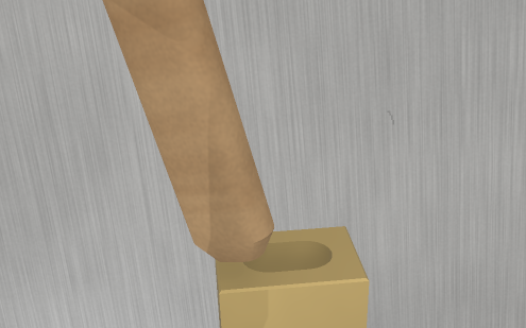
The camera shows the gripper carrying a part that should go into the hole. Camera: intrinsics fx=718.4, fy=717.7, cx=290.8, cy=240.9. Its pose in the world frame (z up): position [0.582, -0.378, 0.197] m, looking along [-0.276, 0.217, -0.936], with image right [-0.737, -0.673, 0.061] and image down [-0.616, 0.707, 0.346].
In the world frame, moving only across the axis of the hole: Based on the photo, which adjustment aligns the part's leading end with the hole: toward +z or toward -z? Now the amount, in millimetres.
-z, 5 mm

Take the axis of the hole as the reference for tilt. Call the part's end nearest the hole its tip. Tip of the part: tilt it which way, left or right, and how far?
15° to the left

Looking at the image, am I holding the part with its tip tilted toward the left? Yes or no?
No

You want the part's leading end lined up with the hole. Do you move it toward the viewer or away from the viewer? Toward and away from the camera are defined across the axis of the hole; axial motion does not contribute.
away

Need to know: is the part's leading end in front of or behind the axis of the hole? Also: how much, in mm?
in front, 5 mm

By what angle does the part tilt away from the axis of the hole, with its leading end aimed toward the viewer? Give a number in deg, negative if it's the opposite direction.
+4

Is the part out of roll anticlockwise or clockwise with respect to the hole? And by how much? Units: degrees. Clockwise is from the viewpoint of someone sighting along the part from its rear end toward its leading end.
clockwise, 32°

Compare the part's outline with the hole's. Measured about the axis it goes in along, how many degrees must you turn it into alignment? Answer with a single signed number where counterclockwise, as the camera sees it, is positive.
+32 degrees

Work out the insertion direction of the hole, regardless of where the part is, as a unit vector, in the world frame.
[-0.68, 0.72, -0.17]

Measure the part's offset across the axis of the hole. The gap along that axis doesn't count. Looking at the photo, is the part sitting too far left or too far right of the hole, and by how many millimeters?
Too far left, 8 mm

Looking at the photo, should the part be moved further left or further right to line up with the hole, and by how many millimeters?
Further right, 8 mm

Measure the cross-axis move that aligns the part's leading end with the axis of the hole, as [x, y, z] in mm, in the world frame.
[-5.2, -6.1, -4.9]
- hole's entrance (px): (287, 255)
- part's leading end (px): (240, 254)
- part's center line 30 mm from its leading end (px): (180, 80)
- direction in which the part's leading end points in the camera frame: [0.26, 0.86, 0.44]
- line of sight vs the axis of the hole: 58°
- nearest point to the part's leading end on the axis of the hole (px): (287, 237)
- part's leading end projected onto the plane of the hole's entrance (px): (241, 273)
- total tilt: 15°
